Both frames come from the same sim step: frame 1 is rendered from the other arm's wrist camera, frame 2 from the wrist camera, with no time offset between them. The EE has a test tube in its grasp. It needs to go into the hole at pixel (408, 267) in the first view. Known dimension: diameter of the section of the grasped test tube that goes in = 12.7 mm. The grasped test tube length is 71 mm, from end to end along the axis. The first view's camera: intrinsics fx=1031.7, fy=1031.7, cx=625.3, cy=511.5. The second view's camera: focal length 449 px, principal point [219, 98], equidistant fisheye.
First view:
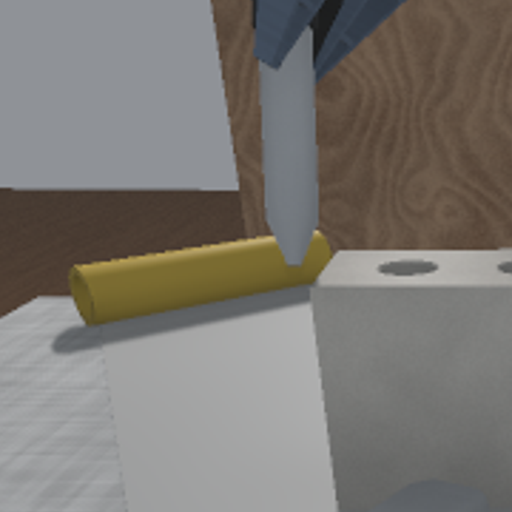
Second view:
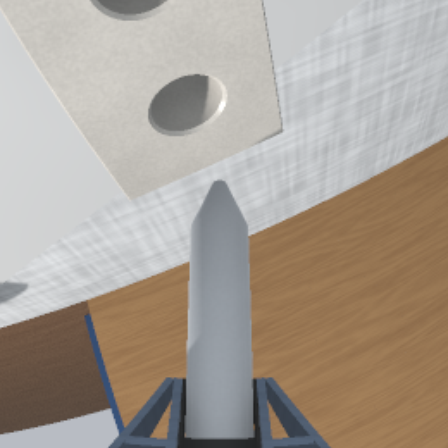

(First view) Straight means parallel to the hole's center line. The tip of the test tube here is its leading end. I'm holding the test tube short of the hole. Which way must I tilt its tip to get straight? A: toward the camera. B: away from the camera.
B

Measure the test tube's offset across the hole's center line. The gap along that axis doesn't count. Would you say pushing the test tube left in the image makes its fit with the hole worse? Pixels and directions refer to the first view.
Yes

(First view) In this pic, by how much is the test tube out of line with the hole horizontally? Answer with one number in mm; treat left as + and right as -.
+27.5 mm

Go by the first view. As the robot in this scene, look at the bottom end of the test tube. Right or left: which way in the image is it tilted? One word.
left

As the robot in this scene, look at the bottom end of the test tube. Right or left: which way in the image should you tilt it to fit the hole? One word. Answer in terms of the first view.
right

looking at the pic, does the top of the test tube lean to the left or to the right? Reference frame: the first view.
right
